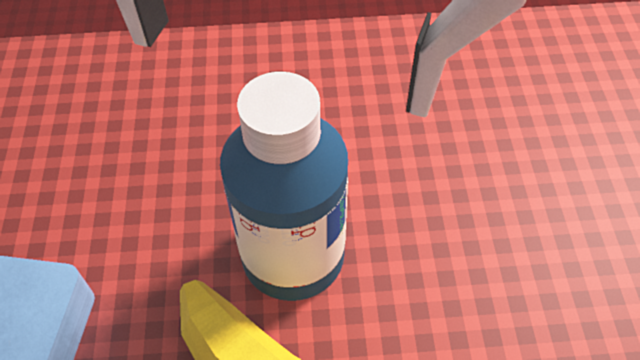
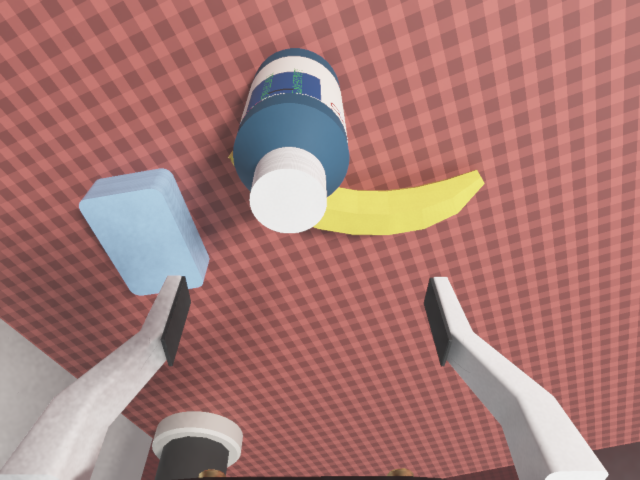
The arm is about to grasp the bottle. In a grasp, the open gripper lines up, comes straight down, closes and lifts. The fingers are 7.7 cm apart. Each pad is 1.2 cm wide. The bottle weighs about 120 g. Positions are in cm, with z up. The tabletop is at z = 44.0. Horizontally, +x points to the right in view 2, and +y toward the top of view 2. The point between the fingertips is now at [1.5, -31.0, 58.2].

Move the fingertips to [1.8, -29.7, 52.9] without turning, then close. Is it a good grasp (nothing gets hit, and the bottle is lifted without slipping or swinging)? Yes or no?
Yes

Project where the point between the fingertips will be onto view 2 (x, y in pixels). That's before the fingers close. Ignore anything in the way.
[313, 171]

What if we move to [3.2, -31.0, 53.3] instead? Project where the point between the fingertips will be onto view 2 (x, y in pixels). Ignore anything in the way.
[349, 204]

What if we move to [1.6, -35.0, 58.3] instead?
[310, 368]

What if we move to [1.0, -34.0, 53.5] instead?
[297, 263]

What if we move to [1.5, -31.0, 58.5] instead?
[308, 296]

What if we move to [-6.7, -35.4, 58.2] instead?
[94, 374]

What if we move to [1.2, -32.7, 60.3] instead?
[297, 376]

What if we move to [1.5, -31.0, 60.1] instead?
[307, 337]

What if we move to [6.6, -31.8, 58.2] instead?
[459, 305]
